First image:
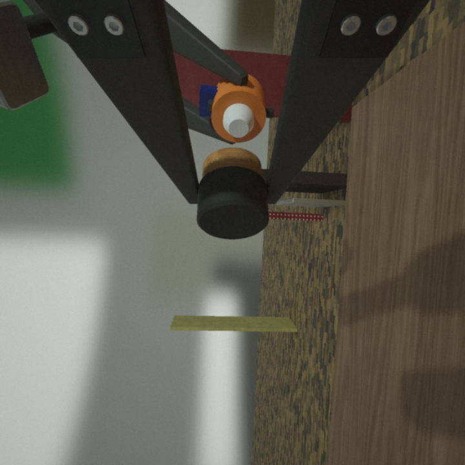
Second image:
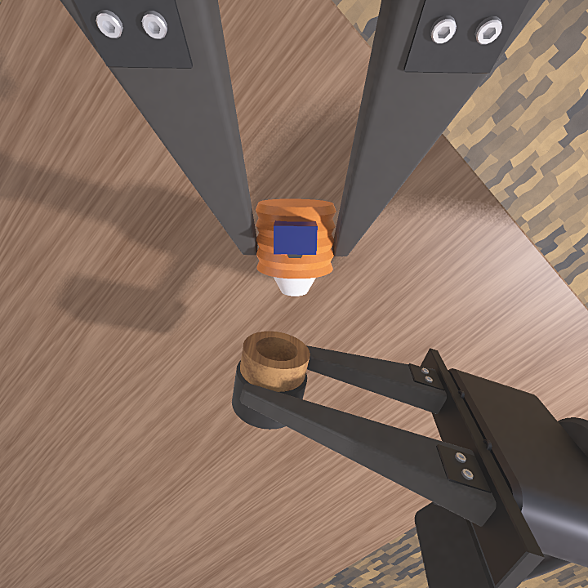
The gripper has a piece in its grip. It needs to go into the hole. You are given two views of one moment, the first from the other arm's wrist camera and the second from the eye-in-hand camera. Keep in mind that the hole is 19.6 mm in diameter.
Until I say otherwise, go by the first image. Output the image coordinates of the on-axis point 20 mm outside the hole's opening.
[231, 142]
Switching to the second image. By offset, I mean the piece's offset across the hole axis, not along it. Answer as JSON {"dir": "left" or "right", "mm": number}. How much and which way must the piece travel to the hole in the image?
{"dir": "left", "mm": 2.7}
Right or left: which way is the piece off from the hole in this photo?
It's off to the right.
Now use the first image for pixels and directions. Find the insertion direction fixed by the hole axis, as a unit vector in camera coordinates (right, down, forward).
[0.01, 0.87, -0.49]
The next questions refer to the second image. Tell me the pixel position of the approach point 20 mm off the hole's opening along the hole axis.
[284, 310]
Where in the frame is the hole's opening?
[276, 348]
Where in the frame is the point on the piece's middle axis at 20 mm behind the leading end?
[295, 246]
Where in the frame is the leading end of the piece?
[294, 291]
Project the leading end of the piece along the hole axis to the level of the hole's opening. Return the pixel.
[283, 345]
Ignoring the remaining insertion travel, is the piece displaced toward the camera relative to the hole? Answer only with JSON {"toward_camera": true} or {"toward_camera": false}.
{"toward_camera": false}
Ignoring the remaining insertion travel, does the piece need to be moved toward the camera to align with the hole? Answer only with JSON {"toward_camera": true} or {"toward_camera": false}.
{"toward_camera": true}
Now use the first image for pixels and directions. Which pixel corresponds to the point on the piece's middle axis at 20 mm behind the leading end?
[238, 111]
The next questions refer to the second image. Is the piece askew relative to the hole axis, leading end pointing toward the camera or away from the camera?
Toward
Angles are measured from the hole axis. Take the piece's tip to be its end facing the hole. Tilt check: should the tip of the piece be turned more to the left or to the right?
left
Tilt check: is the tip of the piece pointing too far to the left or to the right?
right
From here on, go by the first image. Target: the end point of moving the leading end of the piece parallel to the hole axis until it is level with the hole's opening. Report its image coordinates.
[239, 165]
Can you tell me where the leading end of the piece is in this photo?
[238, 128]
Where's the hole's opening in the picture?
[232, 169]
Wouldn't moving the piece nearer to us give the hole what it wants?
No
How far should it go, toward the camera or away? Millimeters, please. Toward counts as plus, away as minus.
-2.4 mm
